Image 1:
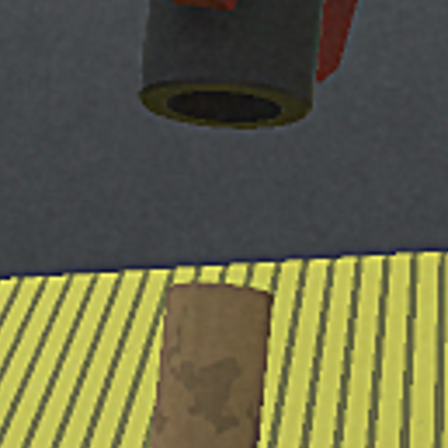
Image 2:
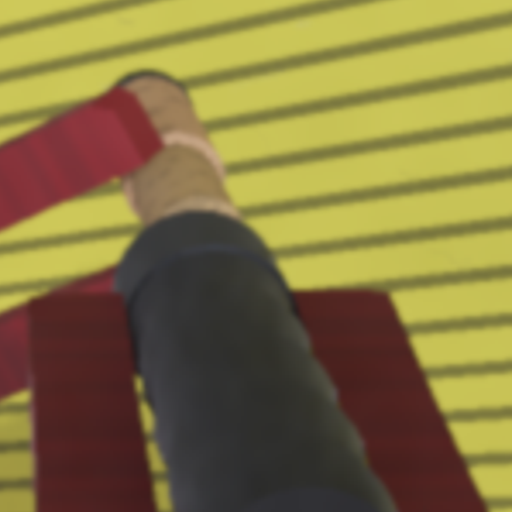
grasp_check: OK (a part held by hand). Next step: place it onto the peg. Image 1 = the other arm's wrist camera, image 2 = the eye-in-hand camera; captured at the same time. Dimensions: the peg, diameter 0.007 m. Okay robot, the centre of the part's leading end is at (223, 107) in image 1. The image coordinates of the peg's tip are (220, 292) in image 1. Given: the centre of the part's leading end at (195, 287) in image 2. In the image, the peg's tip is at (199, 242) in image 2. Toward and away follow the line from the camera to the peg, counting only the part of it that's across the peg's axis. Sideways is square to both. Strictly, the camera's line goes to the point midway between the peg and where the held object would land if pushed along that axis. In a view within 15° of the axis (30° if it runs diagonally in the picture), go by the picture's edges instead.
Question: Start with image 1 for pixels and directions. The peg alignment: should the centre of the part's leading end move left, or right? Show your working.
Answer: Leading end at (223, 107), peg at (220, 292)
Gap along the axis ≈ 11.8 mm
Pushed straight on, it lands at (205, 287)
Its miss has a component of 15.0 px left
Scale that way ≈ 15.46 px/mm
Offset = 15.0 / 15.46 = 1.0 mm
So: right

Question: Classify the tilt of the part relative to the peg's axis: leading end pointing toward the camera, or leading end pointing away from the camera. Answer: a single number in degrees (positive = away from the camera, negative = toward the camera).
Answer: 0

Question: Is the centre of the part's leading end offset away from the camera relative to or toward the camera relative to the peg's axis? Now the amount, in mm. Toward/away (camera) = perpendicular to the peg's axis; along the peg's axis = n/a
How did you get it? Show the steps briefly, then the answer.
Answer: Image 1: leading end at (223, 107), peg at (220, 292)
Image 2: leading end at (195, 287), peg at (199, 242)
Let g be the gap along the axis, d the offset away from image 1's camera, and s the offset to the right in image 1
s ≈ -1.0 mm
In image 1 it looks 11.9 mm out along the axis: 0.99 g - 0.17 d = 11.9
In image 2 it looks -1.5 mm across the axis (right is positive): 1.0 d + 0.01 s = -1.5
Solving: g = 11.8 mm, d = -1.5 mm
So: toward, 1.5 mm

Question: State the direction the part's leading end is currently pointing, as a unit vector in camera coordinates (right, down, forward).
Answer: [-0.11, 0.99, -0.03]

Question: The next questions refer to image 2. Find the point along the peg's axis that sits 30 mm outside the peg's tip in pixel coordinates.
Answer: (260, 385)

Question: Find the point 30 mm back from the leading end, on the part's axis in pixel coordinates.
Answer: (260, 461)

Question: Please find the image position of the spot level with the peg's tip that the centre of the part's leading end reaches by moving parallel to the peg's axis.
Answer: (176, 238)

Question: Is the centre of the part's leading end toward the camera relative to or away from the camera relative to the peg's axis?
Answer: toward

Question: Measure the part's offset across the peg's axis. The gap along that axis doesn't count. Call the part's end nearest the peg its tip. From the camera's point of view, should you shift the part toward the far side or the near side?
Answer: The far side
